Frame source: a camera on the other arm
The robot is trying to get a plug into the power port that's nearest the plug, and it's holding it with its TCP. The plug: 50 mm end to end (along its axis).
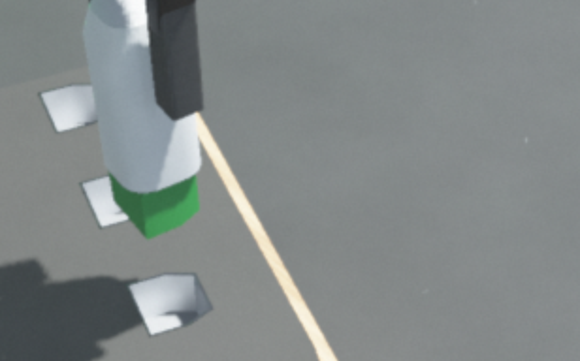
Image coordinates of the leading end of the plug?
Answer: (159, 209)
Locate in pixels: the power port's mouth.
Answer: (171, 300)
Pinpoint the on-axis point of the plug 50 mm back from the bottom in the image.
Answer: (131, 5)
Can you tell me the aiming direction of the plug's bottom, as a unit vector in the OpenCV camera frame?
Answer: [0.04, 0.68, 0.73]
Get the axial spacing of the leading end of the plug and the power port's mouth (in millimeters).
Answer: 26.0 mm
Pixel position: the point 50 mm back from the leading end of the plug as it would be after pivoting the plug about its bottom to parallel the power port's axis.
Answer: (135, 14)
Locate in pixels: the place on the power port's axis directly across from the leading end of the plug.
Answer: (161, 216)
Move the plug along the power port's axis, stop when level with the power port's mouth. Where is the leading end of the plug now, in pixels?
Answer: (169, 293)
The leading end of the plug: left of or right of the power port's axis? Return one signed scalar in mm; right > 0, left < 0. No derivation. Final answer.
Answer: -0.2
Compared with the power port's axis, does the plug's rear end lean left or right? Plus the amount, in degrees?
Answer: left, 1 degree
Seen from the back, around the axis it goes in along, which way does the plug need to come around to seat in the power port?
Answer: Clockwise
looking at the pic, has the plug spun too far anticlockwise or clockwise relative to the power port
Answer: anticlockwise
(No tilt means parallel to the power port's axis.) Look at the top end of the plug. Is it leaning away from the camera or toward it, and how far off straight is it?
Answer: Away from the camera, 3 degrees
